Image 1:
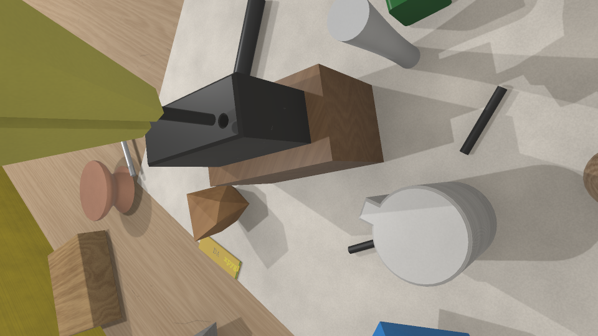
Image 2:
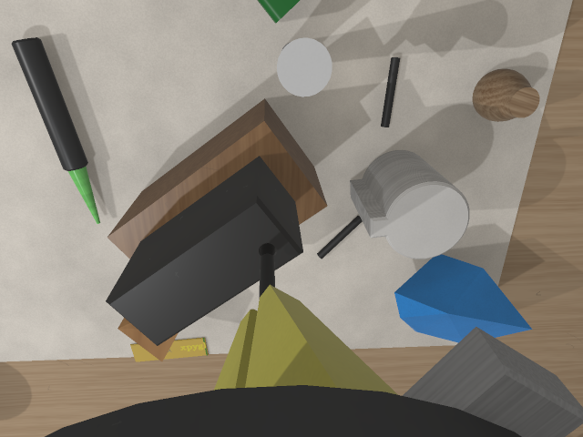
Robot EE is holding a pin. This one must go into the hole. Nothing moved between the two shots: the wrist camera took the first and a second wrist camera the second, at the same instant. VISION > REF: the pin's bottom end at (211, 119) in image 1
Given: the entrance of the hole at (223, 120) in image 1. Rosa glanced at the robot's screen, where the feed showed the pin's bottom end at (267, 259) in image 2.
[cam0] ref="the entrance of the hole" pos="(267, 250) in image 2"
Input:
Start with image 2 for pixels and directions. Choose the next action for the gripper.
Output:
It's lined up and straight, so push it straight in.
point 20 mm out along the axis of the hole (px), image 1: (178, 114)
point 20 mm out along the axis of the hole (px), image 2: (268, 285)
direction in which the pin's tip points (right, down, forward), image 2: [-0.05, -0.42, 0.90]
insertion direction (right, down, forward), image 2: [-0.05, -0.43, 0.90]
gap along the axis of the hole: 5.3 mm
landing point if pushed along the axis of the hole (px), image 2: (267, 251)
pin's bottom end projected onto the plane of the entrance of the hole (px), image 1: (222, 121)
